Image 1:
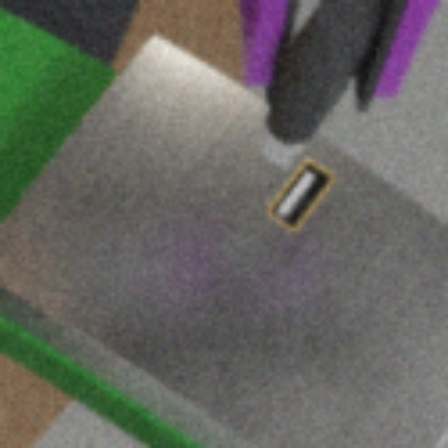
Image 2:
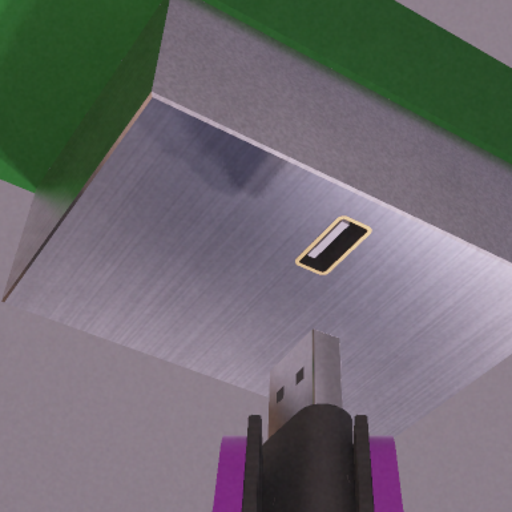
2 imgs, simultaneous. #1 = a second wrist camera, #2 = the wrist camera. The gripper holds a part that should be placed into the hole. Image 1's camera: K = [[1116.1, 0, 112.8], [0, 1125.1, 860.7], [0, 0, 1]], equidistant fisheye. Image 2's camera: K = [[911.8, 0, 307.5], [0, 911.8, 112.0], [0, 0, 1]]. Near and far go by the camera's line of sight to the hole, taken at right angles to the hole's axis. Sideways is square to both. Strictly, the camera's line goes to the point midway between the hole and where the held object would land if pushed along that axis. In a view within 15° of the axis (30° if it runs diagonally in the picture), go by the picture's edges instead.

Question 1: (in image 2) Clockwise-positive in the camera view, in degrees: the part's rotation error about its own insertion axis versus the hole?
-3°
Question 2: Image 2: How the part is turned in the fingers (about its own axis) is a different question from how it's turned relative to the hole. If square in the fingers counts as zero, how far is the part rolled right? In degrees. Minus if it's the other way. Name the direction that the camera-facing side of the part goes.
+31
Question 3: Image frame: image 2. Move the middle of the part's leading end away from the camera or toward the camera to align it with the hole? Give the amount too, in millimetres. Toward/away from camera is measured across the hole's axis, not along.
away, 1.8 mm
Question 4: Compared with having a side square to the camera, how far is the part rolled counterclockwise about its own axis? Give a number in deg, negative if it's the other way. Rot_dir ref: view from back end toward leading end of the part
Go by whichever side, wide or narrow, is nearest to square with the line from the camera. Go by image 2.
-31
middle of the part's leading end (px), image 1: (293, 135)
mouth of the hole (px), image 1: (301, 194)
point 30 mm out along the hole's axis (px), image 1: (333, 124)
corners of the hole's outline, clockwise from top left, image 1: (308, 161), (333, 177), (293, 228), (268, 212)
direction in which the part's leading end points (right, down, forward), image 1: [0.00, -0.21, 0.98]
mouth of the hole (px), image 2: (332, 246)
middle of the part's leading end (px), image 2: (304, 354)
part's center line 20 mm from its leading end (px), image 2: (304, 493)
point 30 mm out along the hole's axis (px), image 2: (338, 417)
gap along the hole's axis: 21.2 mm
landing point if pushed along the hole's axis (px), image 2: (304, 239)
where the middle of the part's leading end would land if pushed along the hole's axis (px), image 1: (274, 183)
